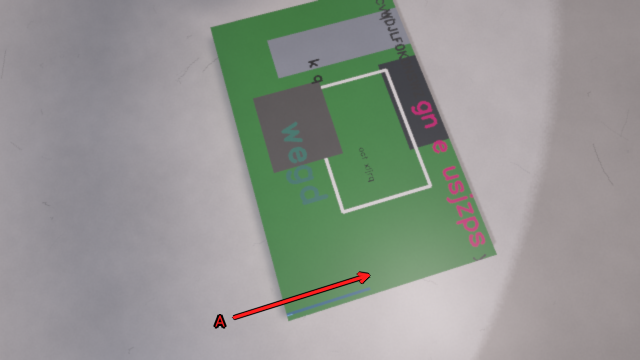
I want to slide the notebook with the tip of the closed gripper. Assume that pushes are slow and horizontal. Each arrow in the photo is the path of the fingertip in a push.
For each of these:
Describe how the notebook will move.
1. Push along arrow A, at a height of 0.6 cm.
It slides, and turns counterclockwise by about 25° (seen from above).
